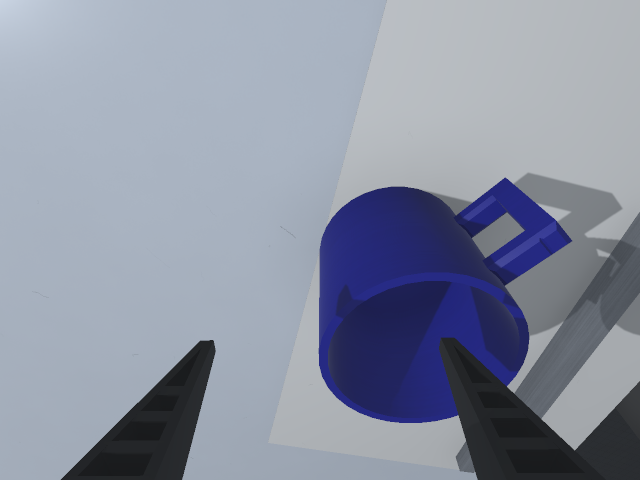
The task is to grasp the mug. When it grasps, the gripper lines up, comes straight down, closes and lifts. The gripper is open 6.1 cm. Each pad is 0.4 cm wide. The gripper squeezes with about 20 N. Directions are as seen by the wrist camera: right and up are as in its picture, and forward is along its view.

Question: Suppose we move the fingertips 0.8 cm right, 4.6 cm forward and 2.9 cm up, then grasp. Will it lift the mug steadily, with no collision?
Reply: No

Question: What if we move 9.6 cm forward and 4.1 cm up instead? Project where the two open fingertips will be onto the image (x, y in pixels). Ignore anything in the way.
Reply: [265, 217] and [382, 215]

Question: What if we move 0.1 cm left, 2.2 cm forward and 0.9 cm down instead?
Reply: [231, 353] and [417, 351]

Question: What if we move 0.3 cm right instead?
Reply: [226, 345] and [451, 343]
